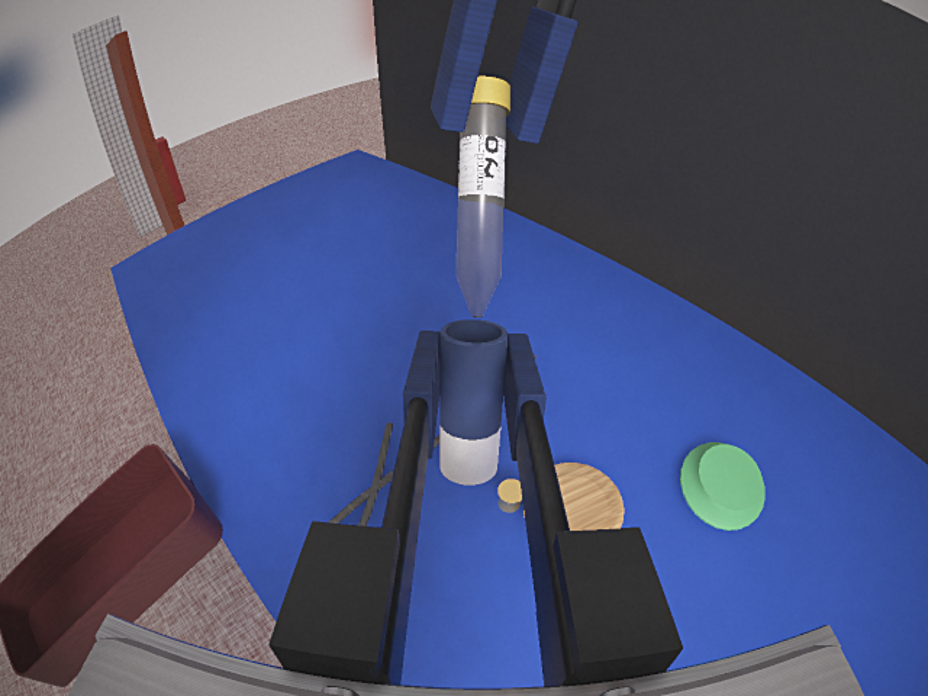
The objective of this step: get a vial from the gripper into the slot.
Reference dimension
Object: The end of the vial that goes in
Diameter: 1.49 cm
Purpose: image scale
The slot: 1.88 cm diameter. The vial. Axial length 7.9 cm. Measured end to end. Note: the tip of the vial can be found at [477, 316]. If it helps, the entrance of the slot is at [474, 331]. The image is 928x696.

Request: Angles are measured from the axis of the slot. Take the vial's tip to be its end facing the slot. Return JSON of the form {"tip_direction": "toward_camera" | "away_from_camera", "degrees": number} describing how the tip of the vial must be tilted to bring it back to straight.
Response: {"tip_direction": "away_from_camera", "degrees": 15.4}
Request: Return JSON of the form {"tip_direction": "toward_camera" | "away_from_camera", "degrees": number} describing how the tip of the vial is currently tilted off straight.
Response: {"tip_direction": "toward_camera", "degrees": 15.4}
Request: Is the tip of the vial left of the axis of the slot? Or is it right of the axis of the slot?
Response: right
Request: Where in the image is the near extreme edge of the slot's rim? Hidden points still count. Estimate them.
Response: [473, 342]
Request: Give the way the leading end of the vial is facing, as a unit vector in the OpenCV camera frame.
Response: [-0.03, 0.99, 0.16]
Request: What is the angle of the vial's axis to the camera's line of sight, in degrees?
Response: 84.7°
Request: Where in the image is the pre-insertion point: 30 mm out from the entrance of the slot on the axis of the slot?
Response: [477, 242]
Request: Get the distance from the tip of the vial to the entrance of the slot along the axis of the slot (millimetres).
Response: 5.1 mm
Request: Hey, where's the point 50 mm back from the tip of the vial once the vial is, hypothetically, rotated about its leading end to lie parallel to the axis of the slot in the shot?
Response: [482, 161]
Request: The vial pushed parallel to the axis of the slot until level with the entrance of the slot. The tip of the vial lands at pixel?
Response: [476, 331]
